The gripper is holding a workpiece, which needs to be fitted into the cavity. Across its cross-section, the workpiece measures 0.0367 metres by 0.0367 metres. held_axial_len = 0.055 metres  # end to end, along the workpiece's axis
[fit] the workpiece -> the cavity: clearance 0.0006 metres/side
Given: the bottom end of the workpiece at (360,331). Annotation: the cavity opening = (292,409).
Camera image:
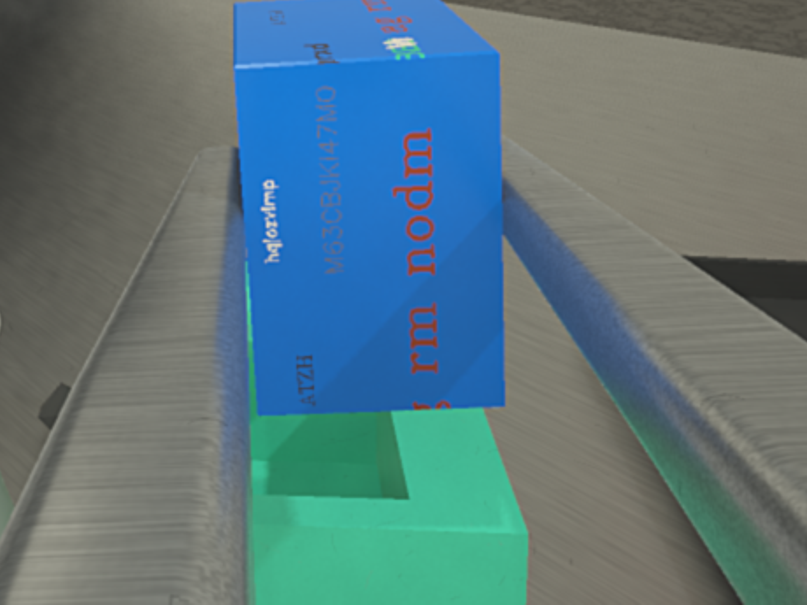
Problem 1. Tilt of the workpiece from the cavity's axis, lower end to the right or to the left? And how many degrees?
2 degrees right

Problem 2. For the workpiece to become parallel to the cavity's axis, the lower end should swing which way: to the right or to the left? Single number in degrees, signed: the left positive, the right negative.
2

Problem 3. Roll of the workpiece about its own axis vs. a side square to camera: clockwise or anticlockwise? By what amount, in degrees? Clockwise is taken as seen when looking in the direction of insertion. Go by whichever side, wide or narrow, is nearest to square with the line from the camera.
8 degrees anticlockwise

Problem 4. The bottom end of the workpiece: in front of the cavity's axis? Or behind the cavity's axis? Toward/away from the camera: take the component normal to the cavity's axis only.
in front

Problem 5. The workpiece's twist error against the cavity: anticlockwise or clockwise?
The twist error is anticlockwise.

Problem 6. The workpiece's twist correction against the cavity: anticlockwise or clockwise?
The twist correction is clockwise.

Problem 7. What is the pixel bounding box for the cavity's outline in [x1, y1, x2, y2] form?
[185, 339, 409, 499]

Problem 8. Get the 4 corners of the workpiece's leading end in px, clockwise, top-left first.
(251,273), (439,264), (505,409), (257,418)

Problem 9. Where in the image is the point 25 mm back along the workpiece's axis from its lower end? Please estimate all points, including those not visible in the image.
(354,196)

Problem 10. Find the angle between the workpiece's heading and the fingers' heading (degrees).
88

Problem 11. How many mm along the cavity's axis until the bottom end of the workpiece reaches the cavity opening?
25.1 mm

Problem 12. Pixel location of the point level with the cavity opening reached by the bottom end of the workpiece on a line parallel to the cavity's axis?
(360,457)
